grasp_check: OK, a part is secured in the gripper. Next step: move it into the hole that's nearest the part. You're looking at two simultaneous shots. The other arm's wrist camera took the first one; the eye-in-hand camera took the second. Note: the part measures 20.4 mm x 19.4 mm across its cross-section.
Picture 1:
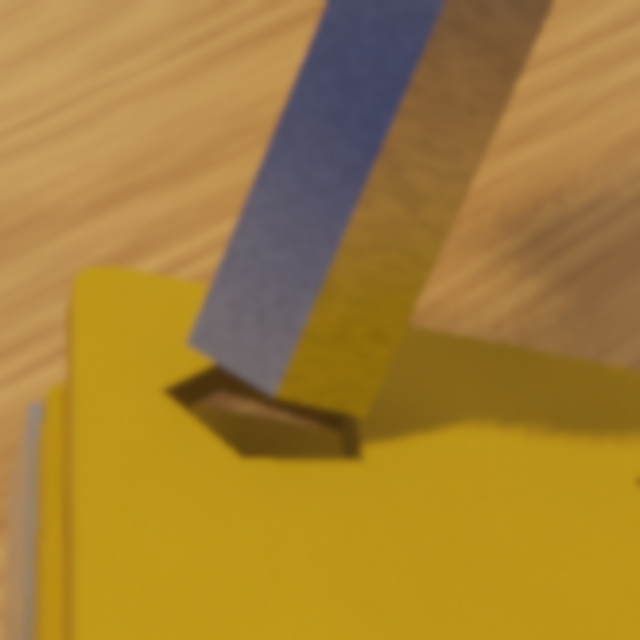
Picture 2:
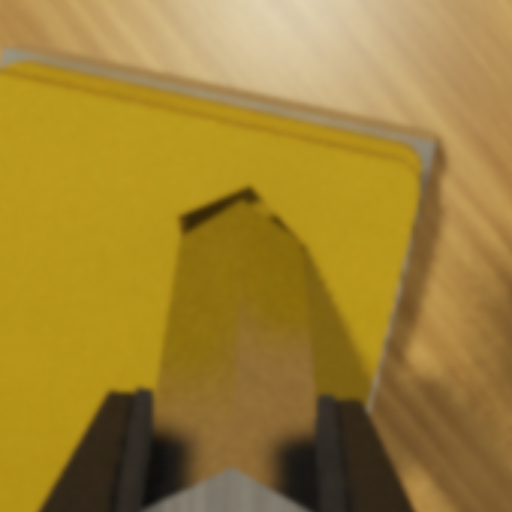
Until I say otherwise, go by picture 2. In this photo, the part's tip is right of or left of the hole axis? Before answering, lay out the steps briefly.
Tip at (240, 257), hole at (237, 251)
Gap along the axis ≈ 3.8 mm
Pushed straight in, it lands at (244, 251)
Its miss has a component of 7.2 px right
Scale that way ≈ 5.71 px/mm
Offset = 7.2 / 5.71 = 1.3 mm
Answer: Right
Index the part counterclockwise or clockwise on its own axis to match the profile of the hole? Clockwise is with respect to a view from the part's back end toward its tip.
Clockwise
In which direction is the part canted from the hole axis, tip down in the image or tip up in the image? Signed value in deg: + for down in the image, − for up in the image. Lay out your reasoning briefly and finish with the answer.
Tip at (240, 257)
50 mm back along its center line: (233, 444)
If it were straight, that would be at (157, 374)
The difference has a component of 68.8 px down in the image
At about 7.25 px/mm, that's 68.8 / 7.25 = 9.5 mm
Its back end leans asin(9.5 / 50) = 11° that way, so its tip points up in the image
Answer: -11
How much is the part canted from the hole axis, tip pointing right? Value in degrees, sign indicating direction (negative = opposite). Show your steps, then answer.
Tip at (240, 257)
50 mm back along its center line: (233, 444)
If it were straight, that would be at (157, 374)
The difference has a component of 71.2 px right
At about 7.96 px/mm, that's 71.2 / 7.96 = 8.9 mm
Its back end leans asin(8.9 / 50) = 10° that way, so its tip points left
Answer: -10
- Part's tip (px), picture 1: (276, 373)
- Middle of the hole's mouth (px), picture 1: (270, 411)
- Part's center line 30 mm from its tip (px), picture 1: (396, 97)
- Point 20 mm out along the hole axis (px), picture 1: (324, 238)
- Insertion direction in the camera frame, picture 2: [0.20, -0.15, 0.97]
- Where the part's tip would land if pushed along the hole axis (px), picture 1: (267, 405)
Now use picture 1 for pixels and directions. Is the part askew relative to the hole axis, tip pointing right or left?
Left
